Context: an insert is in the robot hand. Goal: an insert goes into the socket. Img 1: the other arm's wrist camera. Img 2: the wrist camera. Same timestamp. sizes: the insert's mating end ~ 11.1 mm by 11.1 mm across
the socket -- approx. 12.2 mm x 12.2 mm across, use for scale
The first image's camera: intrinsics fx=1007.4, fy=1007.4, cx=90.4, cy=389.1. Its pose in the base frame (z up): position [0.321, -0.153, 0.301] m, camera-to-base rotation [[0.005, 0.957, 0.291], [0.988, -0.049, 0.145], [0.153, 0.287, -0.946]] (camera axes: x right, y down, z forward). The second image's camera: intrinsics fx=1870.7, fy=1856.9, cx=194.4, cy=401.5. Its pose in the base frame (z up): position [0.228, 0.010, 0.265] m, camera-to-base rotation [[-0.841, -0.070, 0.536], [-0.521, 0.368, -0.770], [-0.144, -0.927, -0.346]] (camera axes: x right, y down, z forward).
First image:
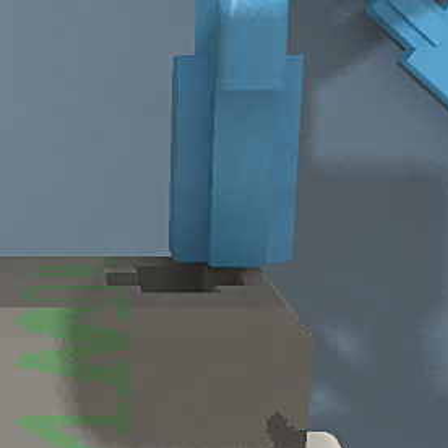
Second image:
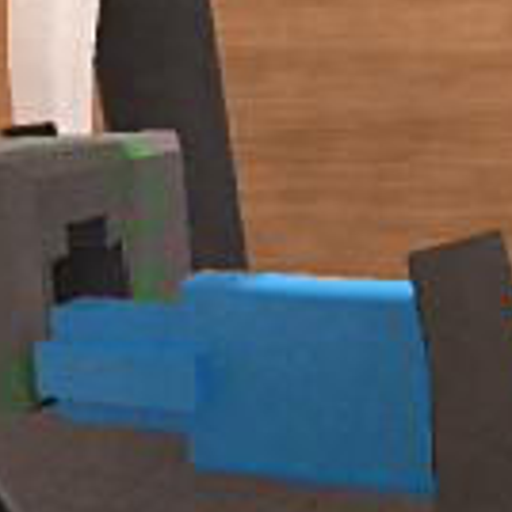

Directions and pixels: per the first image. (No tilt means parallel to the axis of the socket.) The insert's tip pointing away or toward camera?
toward
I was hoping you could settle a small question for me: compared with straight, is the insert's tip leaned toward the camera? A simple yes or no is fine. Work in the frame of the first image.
Yes
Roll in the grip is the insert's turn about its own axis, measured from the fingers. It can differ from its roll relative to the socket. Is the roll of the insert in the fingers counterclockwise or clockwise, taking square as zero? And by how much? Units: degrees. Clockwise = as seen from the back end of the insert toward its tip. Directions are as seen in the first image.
Clockwise, 22.2 deg
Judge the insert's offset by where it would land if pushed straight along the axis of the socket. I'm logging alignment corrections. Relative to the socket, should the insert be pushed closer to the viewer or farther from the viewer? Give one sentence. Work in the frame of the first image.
It should be pushed closer to the viewer.
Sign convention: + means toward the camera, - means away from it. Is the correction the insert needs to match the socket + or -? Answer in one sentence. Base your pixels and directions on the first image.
The correction is +.
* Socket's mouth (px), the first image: (174, 276)
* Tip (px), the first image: (228, 258)
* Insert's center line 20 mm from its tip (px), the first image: (237, 37)
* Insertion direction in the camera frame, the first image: [0.00, 0.95, 0.32]
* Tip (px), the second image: (68, 356)
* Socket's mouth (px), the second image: (92, 282)
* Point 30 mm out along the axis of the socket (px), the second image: (359, 284)
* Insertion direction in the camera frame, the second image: [-0.84, -0.04, 0.55]
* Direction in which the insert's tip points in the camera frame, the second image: [-0.84, -0.09, 0.54]
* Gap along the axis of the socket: 0.4 mm
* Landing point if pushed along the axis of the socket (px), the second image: (65, 356)
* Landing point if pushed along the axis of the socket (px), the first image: (228, 262)
